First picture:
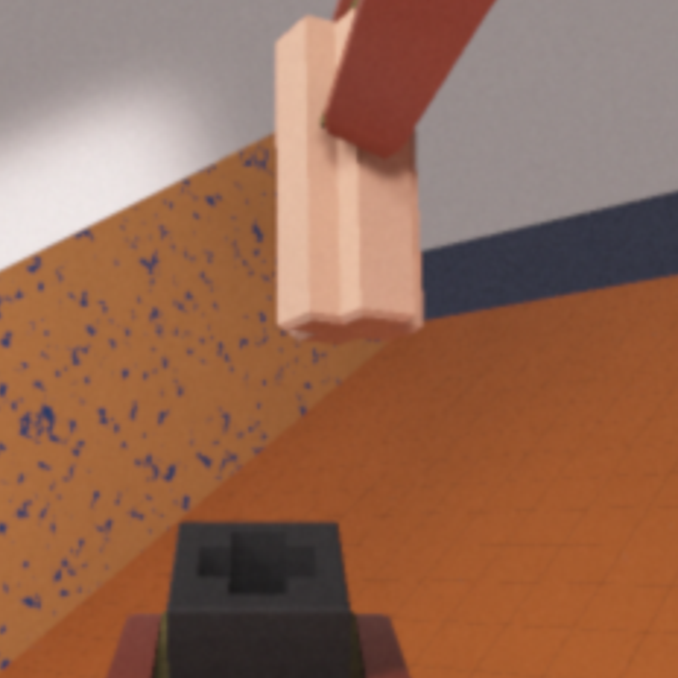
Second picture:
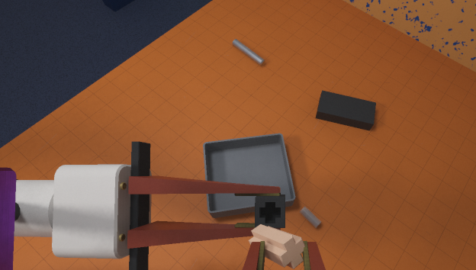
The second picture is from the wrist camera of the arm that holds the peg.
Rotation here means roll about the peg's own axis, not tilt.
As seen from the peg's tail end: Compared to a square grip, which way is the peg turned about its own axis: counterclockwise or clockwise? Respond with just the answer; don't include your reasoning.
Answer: Counterclockwise
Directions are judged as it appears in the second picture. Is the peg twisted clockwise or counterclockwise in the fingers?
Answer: Counterclockwise
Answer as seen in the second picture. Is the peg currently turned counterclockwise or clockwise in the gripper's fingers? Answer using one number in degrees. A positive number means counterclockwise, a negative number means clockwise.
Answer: 28
